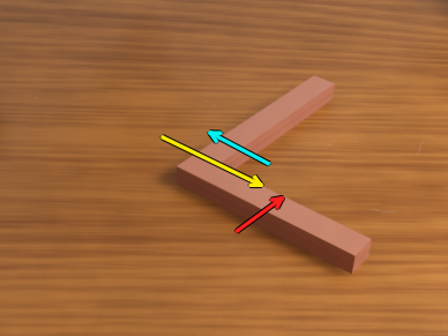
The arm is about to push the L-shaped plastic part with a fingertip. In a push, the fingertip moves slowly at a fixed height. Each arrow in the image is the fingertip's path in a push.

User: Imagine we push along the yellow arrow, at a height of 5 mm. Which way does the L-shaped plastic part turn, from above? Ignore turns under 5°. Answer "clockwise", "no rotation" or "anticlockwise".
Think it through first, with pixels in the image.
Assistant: The push goes from (162, 137) to (260, 184).
In the image, it goes mostly right.
The center of mass is at (269, 161).
The push's line passes below the center of mass.
Pushing right, below the center of mass, turns it counterclockwise.
Answer: anticlockwise
